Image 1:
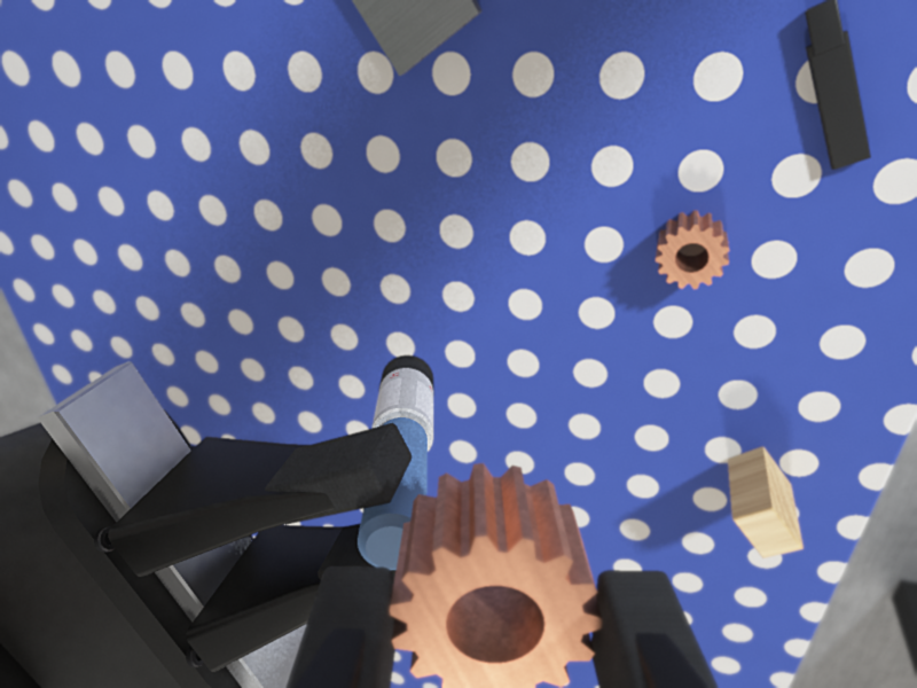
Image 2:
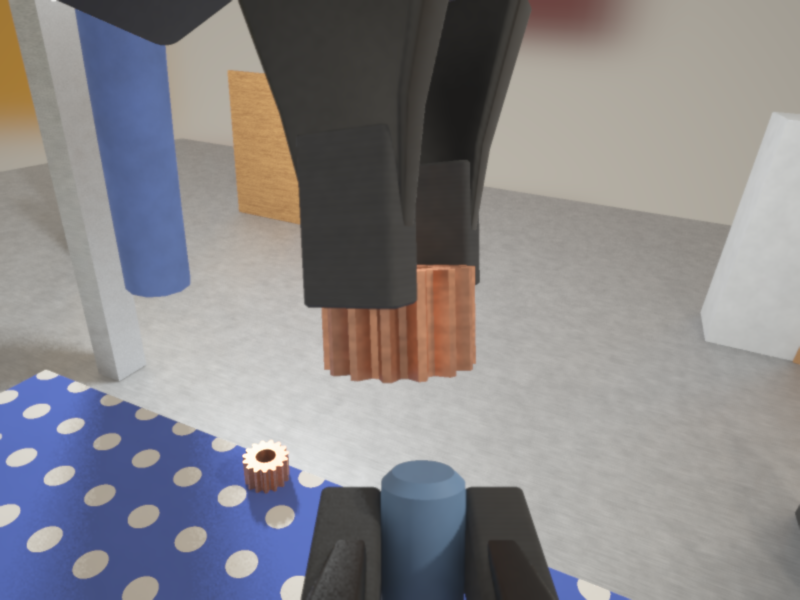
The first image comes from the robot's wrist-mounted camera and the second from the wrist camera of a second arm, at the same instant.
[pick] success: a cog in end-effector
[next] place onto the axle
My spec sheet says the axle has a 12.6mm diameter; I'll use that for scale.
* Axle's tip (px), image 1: [391, 548]
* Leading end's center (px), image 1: [490, 540]
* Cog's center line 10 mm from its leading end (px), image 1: [492, 584]
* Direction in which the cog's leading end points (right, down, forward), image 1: [0.02, -0.34, 0.94]
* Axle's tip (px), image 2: [423, 471]
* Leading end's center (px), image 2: [399, 364]
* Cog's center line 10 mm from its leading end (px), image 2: [398, 310]
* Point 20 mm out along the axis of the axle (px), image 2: [423, 337]
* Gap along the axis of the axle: 13 mm
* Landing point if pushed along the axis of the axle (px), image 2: [399, 431]
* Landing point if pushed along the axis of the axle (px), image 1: [483, 495]
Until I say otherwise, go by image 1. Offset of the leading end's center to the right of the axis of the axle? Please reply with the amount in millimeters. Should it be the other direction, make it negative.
17
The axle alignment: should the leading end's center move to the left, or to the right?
Left
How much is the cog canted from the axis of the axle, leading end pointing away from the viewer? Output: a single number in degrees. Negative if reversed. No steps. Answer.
0
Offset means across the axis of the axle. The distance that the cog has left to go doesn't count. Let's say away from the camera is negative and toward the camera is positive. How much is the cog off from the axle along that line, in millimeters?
+11 mm
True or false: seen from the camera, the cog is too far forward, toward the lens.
True
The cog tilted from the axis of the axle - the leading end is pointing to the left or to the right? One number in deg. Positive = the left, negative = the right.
-3
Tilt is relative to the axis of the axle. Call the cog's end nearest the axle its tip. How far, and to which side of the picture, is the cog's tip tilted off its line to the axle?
3° to the right
